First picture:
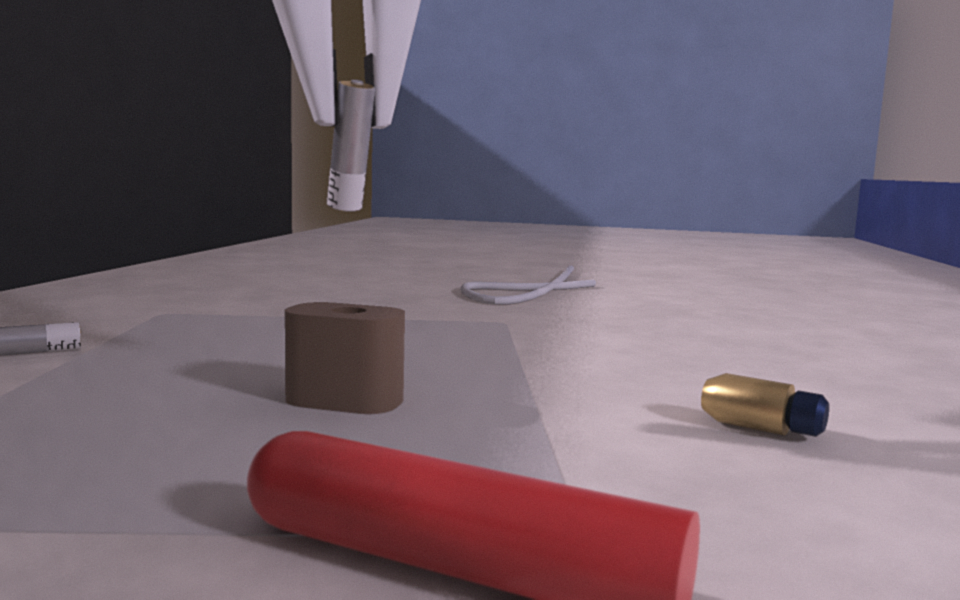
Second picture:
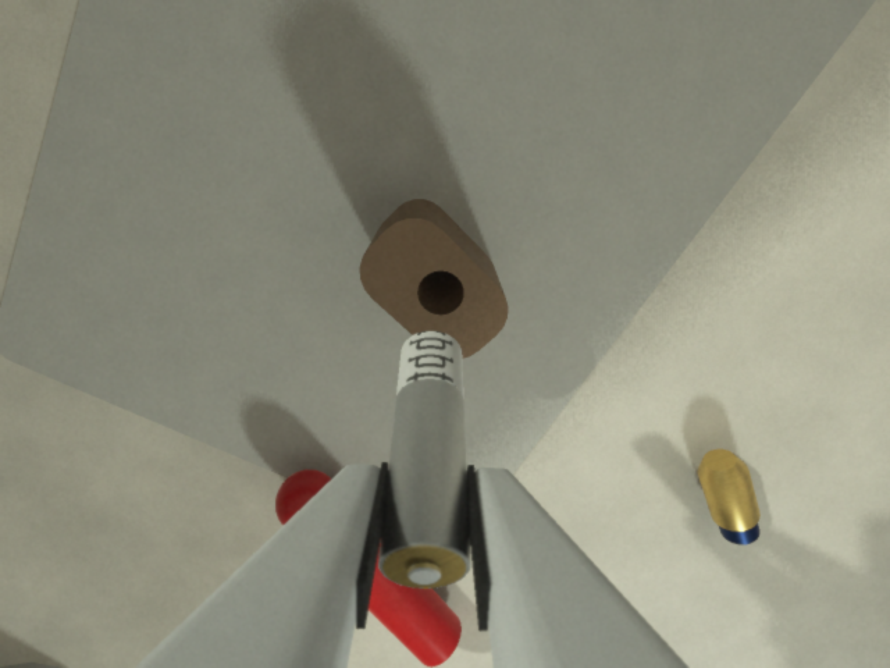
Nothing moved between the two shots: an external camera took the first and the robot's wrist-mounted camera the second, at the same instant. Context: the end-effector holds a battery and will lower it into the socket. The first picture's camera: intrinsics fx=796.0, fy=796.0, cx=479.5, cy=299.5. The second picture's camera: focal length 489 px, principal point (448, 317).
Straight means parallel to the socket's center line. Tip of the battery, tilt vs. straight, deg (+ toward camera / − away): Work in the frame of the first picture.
-14°
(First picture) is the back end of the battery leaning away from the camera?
no
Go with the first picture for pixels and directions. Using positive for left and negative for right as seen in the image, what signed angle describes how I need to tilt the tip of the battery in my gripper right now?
-5°
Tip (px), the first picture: (344, 205)
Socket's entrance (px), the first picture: (349, 310)
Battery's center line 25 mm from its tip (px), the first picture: (350, 147)
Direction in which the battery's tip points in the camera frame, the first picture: [-0.16, 0.91, 0.39]
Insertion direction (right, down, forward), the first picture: [-0.03, 0.99, 0.17]
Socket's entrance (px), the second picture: (440, 293)
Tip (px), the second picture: (431, 353)
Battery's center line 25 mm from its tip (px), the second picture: (428, 438)
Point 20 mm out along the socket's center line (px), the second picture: (440, 316)
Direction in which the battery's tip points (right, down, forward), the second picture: [-0.01, -0.60, 0.80]
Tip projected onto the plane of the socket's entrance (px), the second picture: (433, 292)
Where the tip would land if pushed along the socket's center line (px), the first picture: (343, 310)
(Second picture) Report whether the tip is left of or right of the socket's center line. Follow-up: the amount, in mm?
2.2 mm left
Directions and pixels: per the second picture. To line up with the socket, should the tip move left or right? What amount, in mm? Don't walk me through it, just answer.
2.2 mm right
